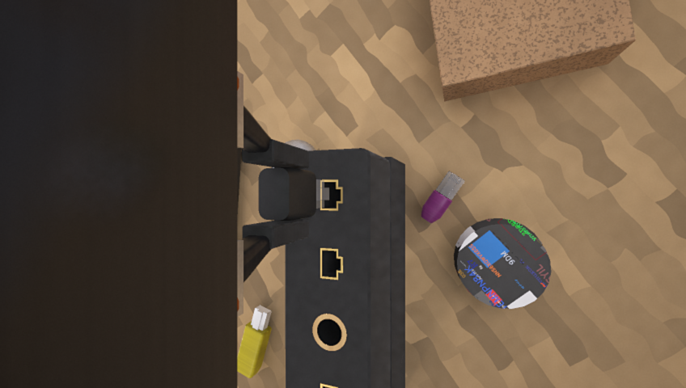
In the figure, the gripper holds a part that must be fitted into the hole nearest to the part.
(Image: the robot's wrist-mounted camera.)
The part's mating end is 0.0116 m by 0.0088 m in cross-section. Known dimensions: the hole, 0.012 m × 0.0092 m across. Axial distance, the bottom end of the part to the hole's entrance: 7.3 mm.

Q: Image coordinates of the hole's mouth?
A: (329, 195)
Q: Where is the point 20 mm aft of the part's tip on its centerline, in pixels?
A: (296, 194)
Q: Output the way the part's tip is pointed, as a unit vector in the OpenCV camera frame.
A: [0.30, 0.00, 0.95]
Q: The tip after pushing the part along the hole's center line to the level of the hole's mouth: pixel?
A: (324, 193)
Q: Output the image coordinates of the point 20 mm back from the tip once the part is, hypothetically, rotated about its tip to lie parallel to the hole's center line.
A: (294, 194)
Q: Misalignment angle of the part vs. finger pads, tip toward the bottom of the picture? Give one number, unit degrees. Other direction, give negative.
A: 0
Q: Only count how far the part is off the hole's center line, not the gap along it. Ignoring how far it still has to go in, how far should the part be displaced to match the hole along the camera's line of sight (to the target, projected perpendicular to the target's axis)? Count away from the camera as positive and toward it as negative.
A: -2.4 mm
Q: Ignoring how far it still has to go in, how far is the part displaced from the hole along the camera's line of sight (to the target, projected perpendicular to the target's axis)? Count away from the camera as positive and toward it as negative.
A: +2.4 mm
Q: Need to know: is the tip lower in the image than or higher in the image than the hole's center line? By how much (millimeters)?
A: 0.6 mm higher
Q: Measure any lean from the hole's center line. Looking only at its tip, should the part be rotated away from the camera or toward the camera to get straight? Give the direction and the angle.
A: Toward the camera, 3°
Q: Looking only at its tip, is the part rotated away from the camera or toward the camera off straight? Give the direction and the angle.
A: Away from the camera, 3°
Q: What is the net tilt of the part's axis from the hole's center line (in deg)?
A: 3
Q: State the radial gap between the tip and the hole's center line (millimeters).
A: 2.5
